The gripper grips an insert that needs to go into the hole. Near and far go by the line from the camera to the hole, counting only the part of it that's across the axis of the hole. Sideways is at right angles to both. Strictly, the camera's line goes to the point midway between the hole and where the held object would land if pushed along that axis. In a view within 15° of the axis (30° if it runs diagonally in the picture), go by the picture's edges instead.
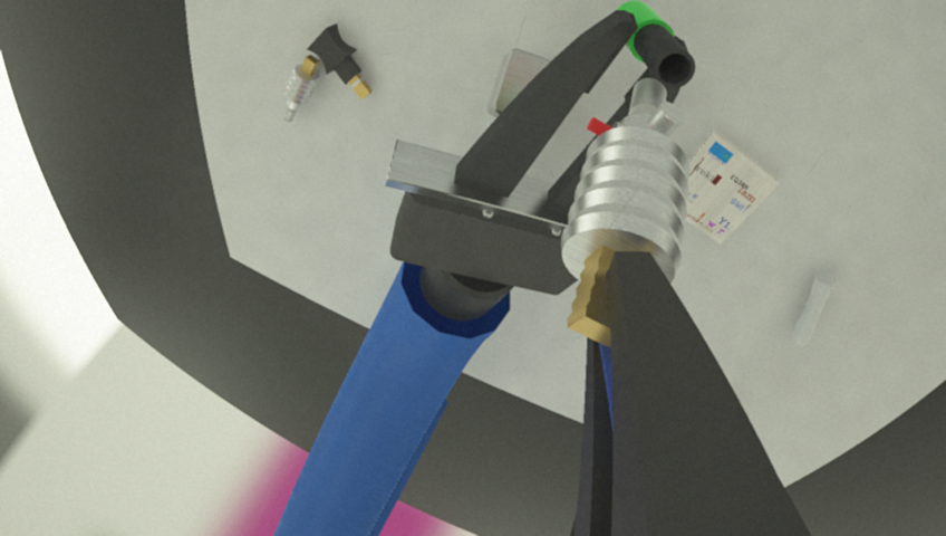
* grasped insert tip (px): (650, 91)
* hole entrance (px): (675, 69)
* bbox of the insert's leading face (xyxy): [634, 78, 665, 104]
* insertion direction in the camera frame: [0.00, -0.76, 0.65]
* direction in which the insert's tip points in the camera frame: [0.35, -0.82, 0.46]
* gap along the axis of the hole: 2.5 mm
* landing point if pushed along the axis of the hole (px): (647, 87)
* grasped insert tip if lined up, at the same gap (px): (678, 73)
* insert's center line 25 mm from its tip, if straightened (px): (680, 141)
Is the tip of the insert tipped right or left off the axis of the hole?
right
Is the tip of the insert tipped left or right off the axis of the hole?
right
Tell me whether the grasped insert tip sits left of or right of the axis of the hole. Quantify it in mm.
9.6 mm left
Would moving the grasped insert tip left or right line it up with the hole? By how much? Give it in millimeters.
9.6 mm right
